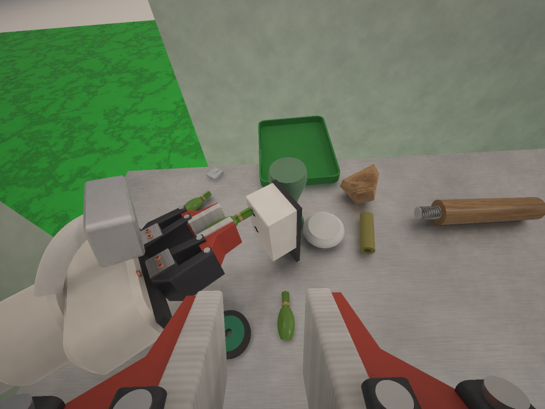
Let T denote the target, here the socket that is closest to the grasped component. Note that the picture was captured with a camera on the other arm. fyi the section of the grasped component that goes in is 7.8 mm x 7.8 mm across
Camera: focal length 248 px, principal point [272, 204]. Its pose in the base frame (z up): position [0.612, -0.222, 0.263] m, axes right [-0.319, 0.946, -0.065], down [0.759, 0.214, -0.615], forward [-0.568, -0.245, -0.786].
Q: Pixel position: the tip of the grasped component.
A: [251, 210]
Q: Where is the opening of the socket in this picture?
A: [252, 212]
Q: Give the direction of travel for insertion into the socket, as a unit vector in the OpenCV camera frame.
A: [0.85, -0.45, 0.28]
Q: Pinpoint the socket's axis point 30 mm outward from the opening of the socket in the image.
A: [222, 228]
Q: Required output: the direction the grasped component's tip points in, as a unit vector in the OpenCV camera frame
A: [0.82, -0.47, 0.32]
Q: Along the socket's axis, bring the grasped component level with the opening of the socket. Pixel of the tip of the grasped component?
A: [252, 210]
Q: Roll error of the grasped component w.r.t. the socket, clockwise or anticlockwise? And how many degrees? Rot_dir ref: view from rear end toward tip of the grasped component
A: Unclear from this view: somewhere between 30.0° clockwise and 22.0° anticlockwise. I'd look again from closer, or from another side.
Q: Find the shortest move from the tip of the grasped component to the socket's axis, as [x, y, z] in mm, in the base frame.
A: [-0.7, -0.9, -5.5]
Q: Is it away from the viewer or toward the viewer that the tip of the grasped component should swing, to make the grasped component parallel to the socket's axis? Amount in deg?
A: Hard to tell from this view: somewhere between 7.0° toward and 20.0° away. A closer look or another angle would help.
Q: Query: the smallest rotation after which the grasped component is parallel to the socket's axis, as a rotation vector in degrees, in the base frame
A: [1, 1, -3]
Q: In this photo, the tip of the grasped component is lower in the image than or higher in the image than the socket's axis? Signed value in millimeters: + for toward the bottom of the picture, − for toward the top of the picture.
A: -2.2
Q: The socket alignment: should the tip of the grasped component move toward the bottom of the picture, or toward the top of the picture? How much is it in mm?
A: 2.2 mm down
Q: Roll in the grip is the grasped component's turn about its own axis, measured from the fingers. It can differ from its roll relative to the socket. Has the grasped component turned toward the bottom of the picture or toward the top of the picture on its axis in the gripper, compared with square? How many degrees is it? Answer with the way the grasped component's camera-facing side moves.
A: Can't tell exactly from this view: probably between 13.0° up and 39.0° down. I'd look again from closer, or from another side.
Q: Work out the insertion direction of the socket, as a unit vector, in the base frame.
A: [-0.77, 0.64, 0.00]
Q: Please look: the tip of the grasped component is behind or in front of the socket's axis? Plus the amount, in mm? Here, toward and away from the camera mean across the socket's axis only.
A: Can't tell exactly from this view: somewhere between 14.0 mm in front and 5.0 mm behind. I'd look again from closer, or from another side.
